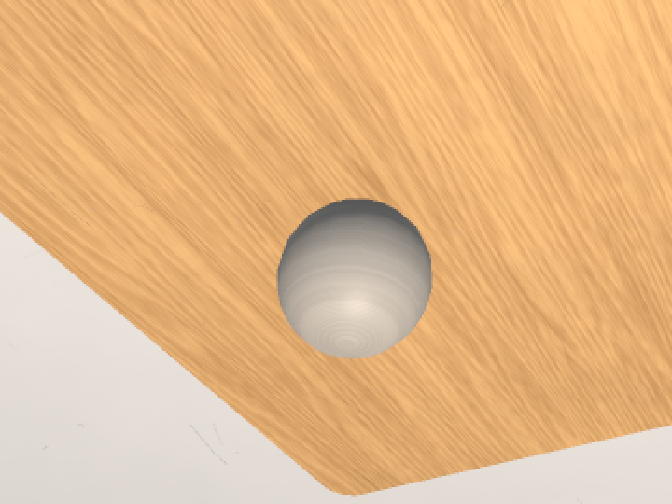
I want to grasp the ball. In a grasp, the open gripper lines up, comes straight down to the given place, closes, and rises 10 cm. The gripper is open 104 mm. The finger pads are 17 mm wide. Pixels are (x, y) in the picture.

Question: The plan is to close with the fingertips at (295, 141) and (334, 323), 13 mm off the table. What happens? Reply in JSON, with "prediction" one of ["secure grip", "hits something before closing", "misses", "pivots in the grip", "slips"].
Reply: {"prediction": "secure grip"}
